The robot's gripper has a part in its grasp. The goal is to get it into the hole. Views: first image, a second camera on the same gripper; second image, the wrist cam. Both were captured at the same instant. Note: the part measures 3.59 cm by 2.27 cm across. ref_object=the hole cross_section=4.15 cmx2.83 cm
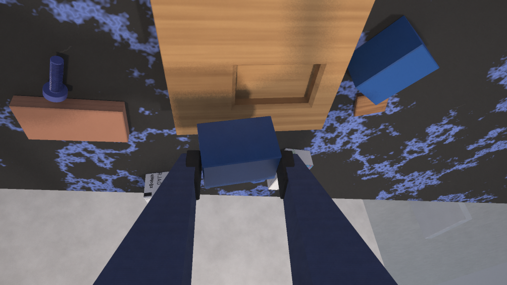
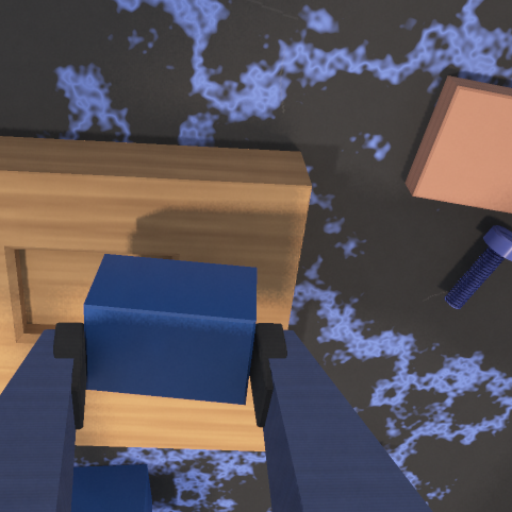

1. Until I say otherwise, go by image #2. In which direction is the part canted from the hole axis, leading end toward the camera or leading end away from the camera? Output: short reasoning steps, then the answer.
If it were straight, the part would be seen about 35° from end-on
It's seen about 32° from end-on
Its back end leans 35 - 32 = 3° toward the camera, so its leading end points away from the camera
So: Away
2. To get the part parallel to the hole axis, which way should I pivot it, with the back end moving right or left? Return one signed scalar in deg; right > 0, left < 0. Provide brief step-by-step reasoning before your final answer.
Leading end at (178, 300)
20 mm back along its center line: (169, 347)
If it were straight, that would be at (177, 352)
The difference has a component of 8.8 px left
At about 4.55 px/mm, that's 8.8 / 4.55 = 1.9 mm
Its back end leans asin(1.9 / 20) = 5° that way, so its leading end points right
So: 5
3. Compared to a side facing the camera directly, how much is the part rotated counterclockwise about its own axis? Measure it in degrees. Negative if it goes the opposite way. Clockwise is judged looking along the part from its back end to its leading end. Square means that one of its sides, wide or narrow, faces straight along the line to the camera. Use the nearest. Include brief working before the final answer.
Across its leading end, its midline runs from (107, 293) to (249, 306)
Square to the camera, that would run from (108, 286) to (248, 314)
So it's rolled about 7° counterclockwise
So: 7
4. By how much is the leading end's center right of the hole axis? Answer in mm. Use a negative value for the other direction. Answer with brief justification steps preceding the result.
Leading end at (178, 300), hole at (94, 300)
Gap along the axis ≈ 17.1 mm
Pushed straight in, it lands at (179, 263)
Its miss has a component of 80.5 px right
Scale that way ≈ 3.73 px/mm
Offset = 80.5 / 3.73 = 21.6 mm
So: 21.6
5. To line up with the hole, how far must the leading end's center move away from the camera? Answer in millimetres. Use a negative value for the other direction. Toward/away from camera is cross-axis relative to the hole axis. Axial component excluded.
15.3
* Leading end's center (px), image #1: (233, 132)
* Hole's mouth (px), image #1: (276, 88)
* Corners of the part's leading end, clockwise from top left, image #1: (197, 123), (269, 115), (264, 139), (200, 147)
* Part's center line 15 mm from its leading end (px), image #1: (238, 157)
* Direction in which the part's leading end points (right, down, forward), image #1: [-0.19, -0.84, 0.50]
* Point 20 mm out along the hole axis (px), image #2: (85, 346)
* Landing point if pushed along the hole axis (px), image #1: (231, 106)
